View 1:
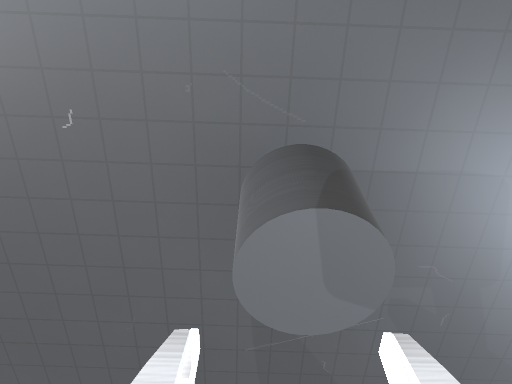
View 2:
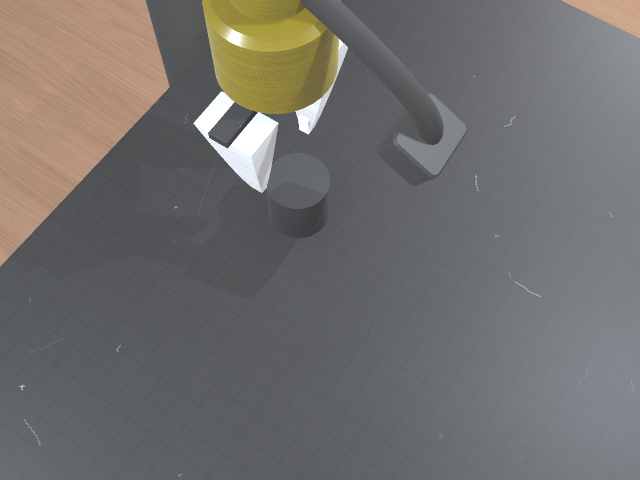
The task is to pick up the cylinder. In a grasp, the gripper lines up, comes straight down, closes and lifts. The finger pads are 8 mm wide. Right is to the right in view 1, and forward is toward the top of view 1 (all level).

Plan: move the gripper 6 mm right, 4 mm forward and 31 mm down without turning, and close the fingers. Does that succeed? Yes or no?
Yes

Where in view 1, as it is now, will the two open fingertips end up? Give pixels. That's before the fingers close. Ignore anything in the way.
[229, 257] and [374, 260]
